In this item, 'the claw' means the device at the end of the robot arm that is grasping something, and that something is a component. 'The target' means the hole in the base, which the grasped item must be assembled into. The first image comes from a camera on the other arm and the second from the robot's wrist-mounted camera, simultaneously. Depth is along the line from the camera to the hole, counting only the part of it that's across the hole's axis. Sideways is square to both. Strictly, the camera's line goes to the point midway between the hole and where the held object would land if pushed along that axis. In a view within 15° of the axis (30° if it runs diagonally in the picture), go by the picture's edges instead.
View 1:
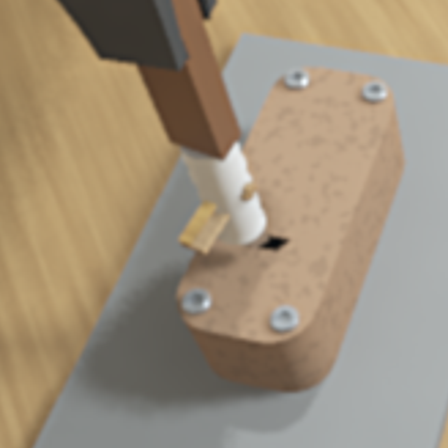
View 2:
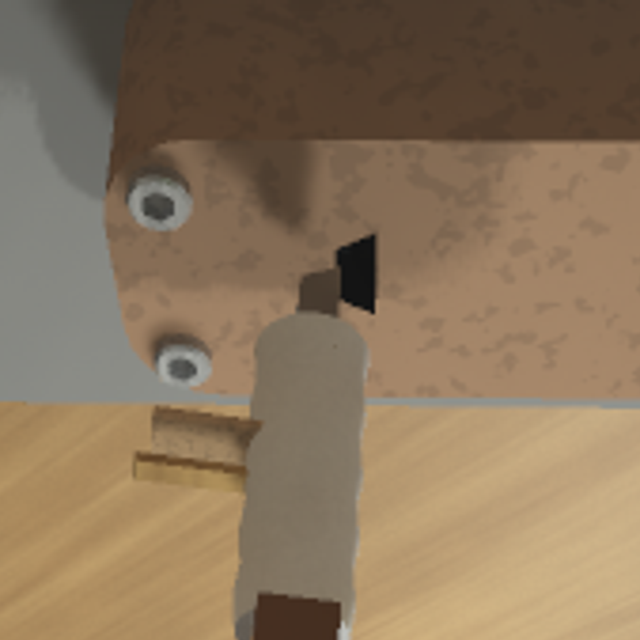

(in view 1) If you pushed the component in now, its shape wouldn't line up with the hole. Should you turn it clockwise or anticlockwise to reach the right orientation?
Turn it anticlockwise.

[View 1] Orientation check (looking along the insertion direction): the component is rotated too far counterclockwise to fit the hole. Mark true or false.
False

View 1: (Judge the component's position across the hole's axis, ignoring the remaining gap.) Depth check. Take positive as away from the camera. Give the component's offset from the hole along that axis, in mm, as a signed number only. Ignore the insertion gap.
-1.3

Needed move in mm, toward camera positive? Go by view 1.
-1.3 mm

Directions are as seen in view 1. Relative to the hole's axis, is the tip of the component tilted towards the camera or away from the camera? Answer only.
away

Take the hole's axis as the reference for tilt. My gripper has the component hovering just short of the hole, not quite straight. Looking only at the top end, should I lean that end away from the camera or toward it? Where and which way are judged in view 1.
Away from the camera.
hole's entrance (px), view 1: (267, 242)
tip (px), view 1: (245, 239)
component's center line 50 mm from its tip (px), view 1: (187, 90)
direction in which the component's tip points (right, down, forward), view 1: [0.00, 0.55, 0.83]
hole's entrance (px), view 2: (356, 274)
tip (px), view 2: (316, 300)
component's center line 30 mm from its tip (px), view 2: (296, 575)
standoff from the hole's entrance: 5.8 mm
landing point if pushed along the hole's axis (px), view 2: (317, 254)
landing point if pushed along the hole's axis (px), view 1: (251, 253)

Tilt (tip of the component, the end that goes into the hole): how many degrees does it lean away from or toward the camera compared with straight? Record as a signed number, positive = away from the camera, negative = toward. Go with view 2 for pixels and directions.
-2°
